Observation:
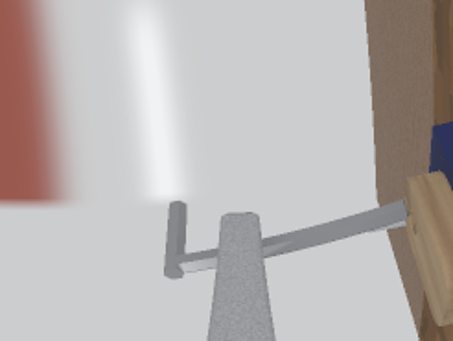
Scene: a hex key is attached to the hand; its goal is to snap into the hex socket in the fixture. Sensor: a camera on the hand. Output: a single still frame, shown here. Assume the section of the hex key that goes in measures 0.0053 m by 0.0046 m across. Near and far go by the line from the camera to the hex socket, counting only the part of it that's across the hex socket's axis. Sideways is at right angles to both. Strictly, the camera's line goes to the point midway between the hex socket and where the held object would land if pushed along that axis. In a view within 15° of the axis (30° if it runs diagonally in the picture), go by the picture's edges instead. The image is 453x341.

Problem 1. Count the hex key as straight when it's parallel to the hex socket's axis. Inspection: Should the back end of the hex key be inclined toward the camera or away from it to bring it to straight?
The back end should be inclined 7° toward the camera.
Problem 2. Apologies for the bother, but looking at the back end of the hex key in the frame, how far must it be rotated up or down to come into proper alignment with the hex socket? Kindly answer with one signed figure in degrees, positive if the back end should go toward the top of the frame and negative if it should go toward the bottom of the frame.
+6°
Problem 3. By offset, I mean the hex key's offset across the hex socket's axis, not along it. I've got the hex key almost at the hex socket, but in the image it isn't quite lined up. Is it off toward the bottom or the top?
top
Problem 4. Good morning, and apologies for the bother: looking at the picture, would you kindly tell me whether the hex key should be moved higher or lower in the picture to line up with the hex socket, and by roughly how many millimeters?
Lower, by 3.6 mm
